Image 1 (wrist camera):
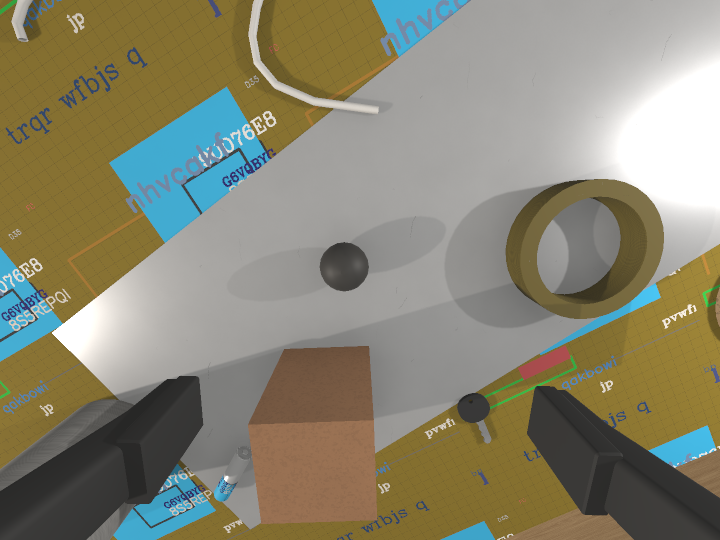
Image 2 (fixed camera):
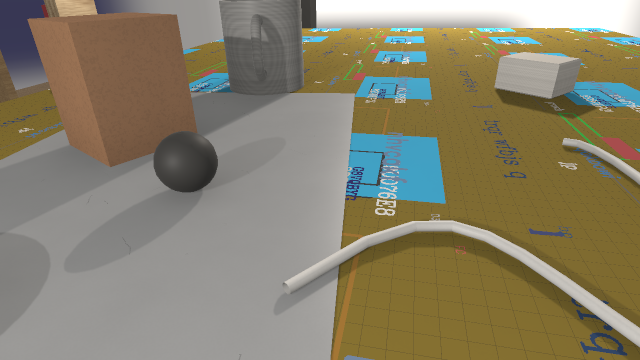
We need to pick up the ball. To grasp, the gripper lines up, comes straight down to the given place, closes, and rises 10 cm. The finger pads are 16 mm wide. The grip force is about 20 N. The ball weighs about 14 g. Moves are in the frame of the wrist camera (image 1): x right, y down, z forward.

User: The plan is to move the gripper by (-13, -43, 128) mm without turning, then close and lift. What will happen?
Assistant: It's held firmly, and lifts cleanly.

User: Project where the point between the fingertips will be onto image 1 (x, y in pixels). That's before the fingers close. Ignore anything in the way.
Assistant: (345, 273)

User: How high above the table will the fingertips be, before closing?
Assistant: 19 mm

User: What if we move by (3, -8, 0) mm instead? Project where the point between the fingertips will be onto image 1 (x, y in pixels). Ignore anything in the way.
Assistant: (375, 382)

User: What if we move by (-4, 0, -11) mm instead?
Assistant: (355, 421)

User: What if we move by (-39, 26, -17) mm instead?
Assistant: (229, 522)

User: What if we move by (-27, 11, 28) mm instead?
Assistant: (300, 405)
